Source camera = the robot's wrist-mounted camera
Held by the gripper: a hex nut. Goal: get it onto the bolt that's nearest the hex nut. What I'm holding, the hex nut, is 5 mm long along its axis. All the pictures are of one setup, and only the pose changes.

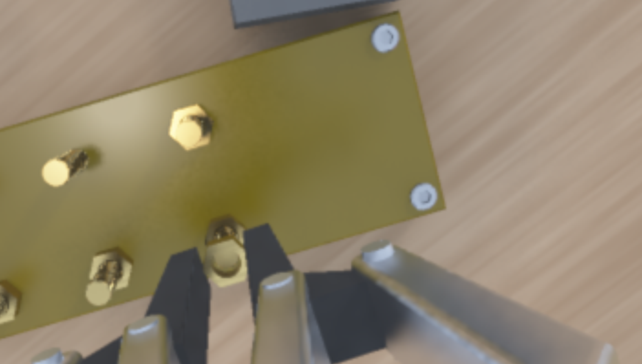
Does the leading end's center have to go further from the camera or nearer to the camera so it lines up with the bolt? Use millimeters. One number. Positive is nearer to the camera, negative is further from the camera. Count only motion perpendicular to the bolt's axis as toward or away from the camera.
0.0
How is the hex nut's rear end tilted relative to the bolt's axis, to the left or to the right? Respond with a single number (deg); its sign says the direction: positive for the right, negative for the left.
0
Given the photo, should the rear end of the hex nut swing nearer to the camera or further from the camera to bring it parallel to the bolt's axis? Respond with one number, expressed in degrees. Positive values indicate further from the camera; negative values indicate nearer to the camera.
0

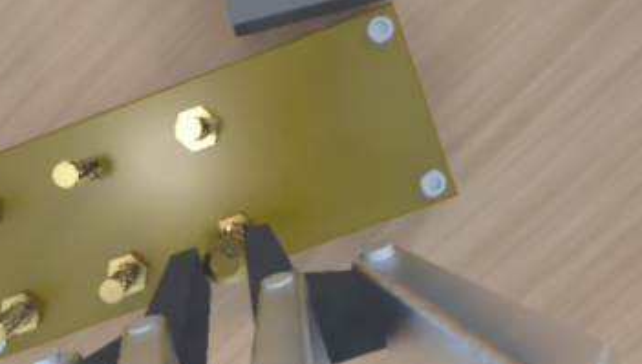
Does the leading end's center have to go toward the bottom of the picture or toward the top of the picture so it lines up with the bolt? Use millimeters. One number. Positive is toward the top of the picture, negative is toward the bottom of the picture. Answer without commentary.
1.7
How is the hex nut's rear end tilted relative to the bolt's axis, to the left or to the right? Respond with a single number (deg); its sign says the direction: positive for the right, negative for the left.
-1
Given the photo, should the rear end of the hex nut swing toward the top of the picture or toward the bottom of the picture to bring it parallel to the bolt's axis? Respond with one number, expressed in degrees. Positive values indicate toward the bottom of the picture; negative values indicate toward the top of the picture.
-2

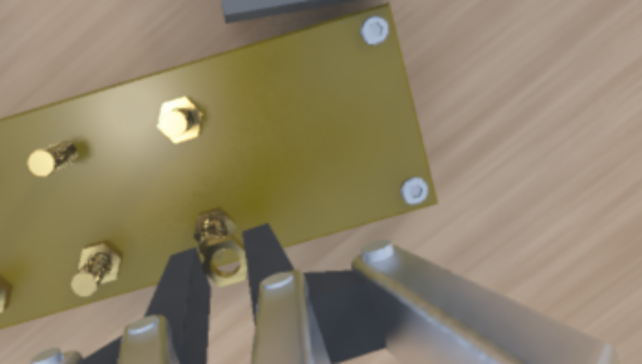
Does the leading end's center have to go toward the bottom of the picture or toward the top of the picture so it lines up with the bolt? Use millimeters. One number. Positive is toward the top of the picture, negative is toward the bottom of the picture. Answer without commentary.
2.1
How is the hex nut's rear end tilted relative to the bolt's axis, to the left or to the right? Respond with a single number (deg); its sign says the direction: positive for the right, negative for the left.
-2
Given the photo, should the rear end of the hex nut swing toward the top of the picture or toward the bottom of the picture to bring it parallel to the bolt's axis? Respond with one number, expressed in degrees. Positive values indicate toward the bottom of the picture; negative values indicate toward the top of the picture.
1

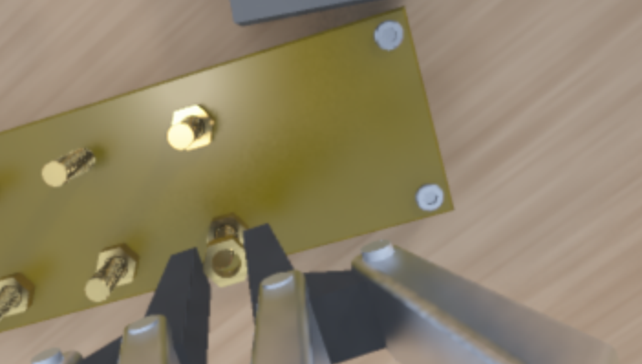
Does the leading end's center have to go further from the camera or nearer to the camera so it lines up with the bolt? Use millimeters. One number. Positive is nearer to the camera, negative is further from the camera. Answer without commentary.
-1.3
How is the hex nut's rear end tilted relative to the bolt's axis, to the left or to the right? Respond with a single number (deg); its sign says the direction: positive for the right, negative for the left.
5
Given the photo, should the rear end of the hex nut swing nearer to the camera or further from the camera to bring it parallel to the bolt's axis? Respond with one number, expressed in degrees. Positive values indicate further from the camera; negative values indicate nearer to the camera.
4

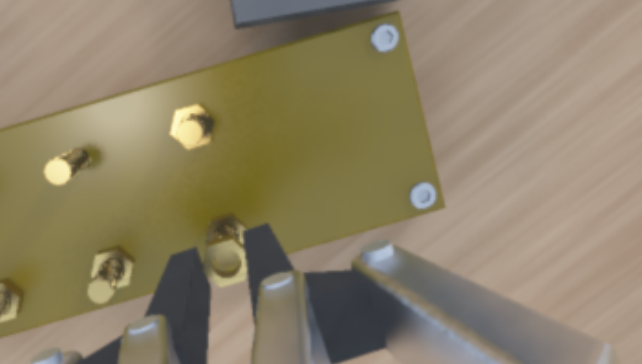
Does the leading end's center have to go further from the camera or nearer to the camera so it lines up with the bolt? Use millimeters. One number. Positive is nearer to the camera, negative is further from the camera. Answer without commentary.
0.1
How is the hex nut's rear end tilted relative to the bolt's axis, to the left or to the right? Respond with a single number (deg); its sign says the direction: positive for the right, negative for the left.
0
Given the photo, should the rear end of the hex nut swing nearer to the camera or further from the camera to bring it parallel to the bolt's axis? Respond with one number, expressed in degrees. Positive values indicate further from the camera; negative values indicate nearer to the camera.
0

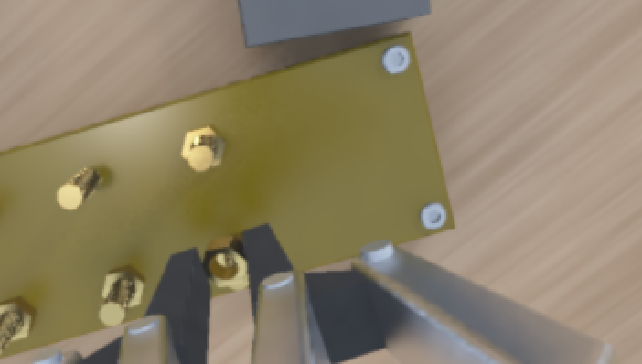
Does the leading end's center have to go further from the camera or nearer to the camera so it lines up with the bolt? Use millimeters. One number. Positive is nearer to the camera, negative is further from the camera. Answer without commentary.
-6.1
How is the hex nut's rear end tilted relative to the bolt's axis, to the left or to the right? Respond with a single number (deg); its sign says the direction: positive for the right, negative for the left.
-14
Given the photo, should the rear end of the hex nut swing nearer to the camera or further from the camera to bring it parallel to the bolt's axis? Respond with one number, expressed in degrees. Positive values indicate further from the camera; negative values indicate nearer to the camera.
-15

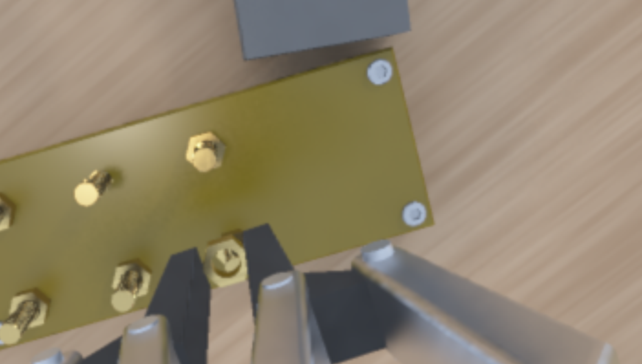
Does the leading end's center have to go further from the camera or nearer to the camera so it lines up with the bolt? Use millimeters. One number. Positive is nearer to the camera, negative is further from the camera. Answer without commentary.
-8.0
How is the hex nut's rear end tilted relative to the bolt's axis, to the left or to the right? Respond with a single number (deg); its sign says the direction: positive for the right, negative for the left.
0
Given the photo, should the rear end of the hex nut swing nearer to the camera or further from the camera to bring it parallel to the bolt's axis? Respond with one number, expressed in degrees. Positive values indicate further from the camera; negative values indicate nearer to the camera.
0

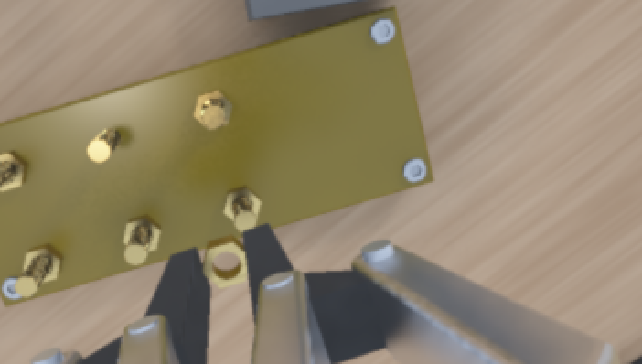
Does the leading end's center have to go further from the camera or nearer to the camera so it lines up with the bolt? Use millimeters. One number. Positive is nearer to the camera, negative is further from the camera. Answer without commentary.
0.0
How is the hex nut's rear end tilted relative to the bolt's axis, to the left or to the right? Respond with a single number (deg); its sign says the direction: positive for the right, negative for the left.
0
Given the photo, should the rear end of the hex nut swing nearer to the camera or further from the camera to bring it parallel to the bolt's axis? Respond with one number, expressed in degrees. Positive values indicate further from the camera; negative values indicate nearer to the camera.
-5
